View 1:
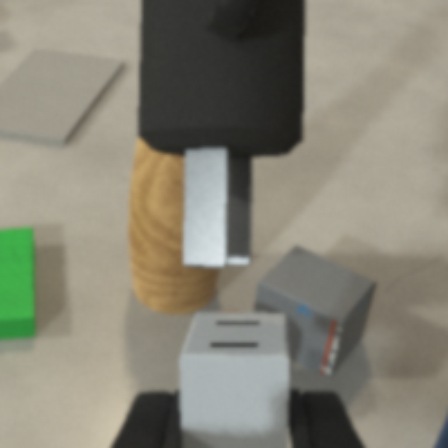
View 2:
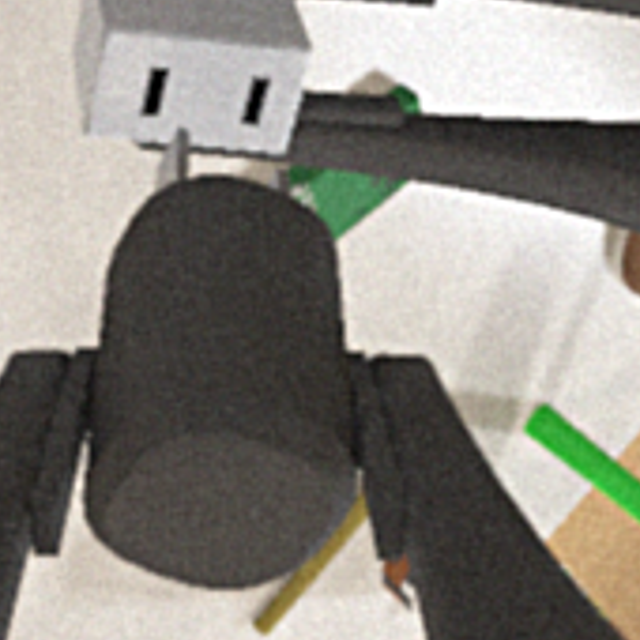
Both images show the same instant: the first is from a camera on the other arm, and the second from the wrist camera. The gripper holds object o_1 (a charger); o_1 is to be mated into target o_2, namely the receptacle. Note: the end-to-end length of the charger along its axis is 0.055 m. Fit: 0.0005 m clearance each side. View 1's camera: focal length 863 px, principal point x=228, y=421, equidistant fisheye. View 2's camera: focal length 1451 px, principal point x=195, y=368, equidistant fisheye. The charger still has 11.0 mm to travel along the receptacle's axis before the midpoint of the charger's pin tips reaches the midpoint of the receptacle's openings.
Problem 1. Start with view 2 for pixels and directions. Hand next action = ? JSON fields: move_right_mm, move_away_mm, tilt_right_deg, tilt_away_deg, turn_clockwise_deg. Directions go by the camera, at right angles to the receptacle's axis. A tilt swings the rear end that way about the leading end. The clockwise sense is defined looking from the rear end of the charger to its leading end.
{"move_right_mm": 0.1, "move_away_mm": -2.7, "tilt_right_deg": 8, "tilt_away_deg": 5, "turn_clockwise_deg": -14}
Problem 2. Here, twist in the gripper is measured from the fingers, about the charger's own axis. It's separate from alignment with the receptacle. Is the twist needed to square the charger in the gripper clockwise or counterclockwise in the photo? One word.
counterclockwise
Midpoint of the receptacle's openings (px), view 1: x=236, y=333
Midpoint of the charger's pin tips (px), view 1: x=218, y=266
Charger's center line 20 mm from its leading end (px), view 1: x=221, y=137
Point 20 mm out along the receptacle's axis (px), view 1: x=235, y=207
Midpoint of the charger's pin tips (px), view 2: x=222, y=167
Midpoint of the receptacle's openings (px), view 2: x=205, y=96
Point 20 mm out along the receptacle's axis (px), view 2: x=231, y=195
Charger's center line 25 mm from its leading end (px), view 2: x=221, y=301
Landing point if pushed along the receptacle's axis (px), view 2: x=209, y=114
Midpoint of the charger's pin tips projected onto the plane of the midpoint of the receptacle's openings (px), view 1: x=219, y=335
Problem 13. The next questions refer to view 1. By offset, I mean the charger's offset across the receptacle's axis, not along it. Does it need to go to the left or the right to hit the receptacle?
right
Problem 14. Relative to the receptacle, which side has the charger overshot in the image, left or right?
Left
